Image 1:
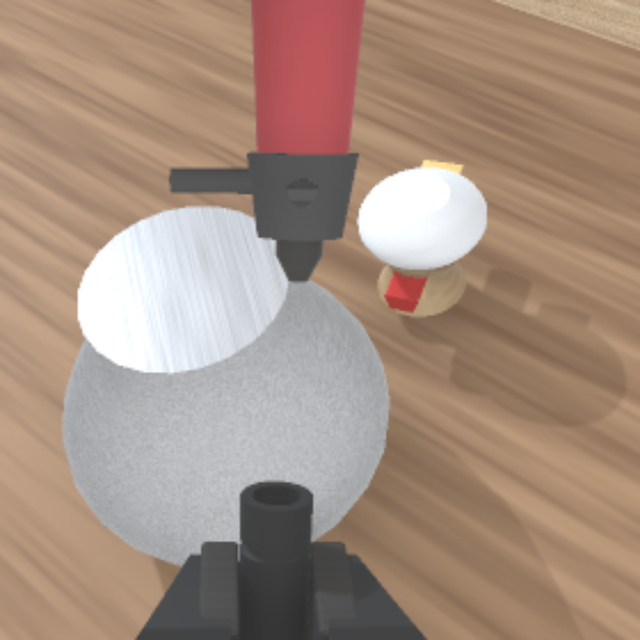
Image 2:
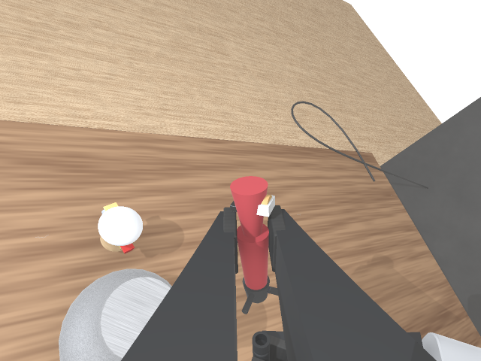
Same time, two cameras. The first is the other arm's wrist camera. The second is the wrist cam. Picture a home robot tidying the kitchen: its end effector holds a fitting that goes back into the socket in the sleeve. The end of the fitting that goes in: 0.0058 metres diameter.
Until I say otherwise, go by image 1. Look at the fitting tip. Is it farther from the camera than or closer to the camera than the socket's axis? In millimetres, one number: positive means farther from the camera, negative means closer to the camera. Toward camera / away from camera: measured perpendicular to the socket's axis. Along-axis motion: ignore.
2.1
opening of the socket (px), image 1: (276, 495)
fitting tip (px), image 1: (298, 280)
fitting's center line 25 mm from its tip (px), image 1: (306, 56)
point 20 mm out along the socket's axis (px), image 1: (281, 348)
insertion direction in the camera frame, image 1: [-0.01, 0.92, 0.39]
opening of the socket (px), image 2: (261, 339)
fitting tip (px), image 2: (257, 301)
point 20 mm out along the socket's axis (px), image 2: (260, 315)
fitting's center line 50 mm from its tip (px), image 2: (251, 221)
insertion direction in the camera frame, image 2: [0.04, 0.87, 0.49]
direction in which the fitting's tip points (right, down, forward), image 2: [0.08, 0.87, 0.48]
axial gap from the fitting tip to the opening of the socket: 28.0 mm
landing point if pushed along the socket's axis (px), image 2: (258, 335)
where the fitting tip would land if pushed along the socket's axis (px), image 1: (289, 489)
